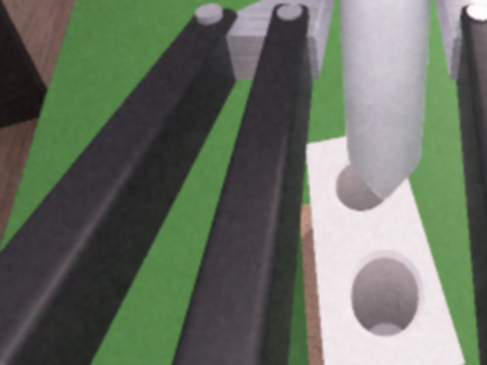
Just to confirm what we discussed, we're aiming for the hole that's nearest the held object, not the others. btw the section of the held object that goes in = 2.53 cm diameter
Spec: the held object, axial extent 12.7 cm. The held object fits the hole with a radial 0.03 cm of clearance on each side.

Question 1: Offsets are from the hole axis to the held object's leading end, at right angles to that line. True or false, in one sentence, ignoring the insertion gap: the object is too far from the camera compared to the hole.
True, it is too far from the camera.

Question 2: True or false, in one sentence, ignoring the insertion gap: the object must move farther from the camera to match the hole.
False, it must not move farther from the camera.
